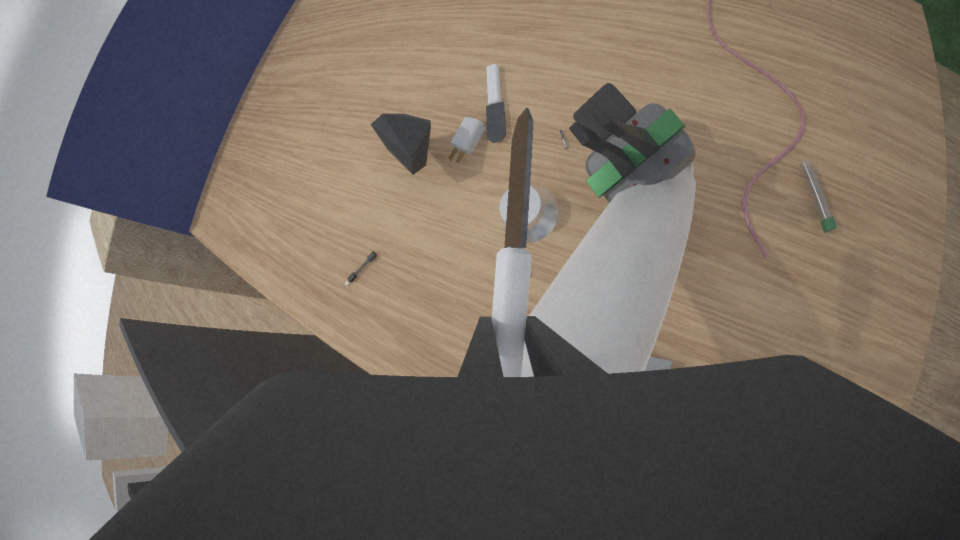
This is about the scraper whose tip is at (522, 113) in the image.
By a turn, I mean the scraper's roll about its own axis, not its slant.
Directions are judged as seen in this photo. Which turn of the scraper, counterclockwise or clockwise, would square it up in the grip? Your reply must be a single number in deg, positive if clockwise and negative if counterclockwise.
-10
